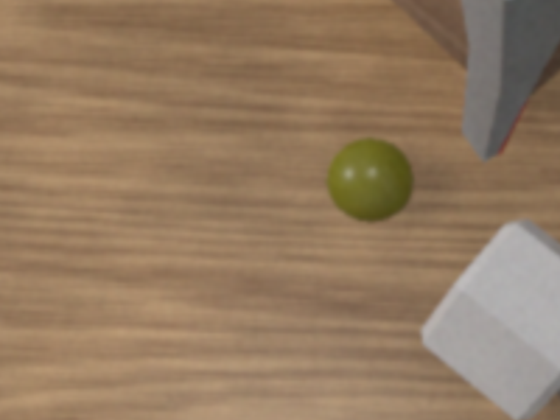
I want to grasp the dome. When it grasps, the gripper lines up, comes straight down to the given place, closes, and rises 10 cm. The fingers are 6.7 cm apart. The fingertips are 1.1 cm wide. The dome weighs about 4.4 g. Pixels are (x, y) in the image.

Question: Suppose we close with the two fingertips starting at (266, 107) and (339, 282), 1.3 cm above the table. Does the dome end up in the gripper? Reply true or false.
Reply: false
